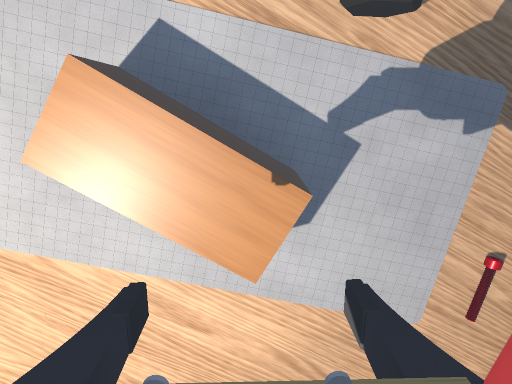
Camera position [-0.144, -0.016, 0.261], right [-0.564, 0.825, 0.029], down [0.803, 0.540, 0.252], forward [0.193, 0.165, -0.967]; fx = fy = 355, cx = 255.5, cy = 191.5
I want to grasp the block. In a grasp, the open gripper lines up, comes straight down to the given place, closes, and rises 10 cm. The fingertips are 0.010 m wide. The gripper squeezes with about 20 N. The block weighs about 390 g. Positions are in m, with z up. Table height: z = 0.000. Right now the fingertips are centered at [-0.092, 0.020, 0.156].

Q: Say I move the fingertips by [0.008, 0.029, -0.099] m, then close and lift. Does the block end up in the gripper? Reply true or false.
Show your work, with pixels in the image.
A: Open fingertips: [224, 245] and [329, 244]
Their height above the table: 0.057 m
Way in: a finger hits the block at [219, 264].
Answer: false

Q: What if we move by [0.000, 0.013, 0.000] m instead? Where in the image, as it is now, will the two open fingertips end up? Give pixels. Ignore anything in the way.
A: [180, 317] and [373, 314]
